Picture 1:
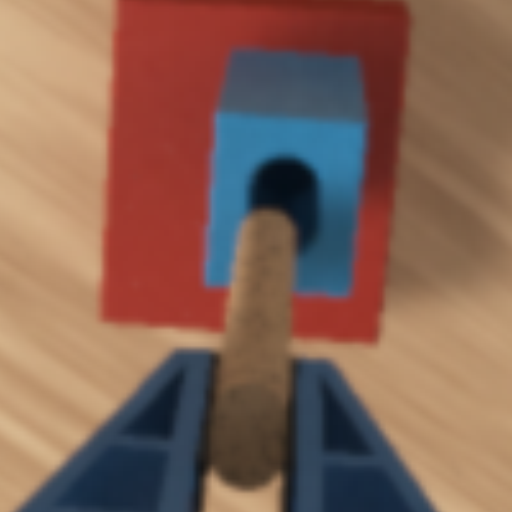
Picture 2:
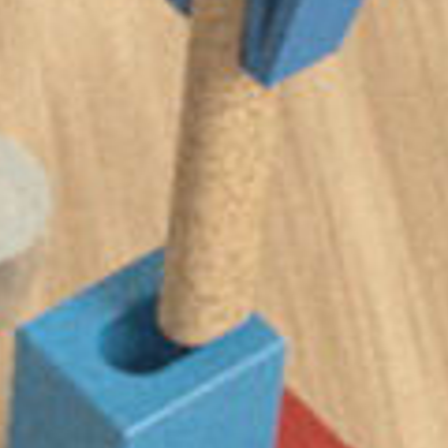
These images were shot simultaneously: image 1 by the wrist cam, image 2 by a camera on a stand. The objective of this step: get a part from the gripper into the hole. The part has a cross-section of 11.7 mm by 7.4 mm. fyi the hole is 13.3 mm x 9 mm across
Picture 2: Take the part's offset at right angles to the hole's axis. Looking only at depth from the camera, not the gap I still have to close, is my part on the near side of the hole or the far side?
It's on the far side.

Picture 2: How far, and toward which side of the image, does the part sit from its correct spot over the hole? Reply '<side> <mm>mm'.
right 6mm

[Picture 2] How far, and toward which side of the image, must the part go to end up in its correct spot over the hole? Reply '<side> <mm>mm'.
left 6mm

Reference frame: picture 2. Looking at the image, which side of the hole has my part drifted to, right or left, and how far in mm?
Right, 6 mm
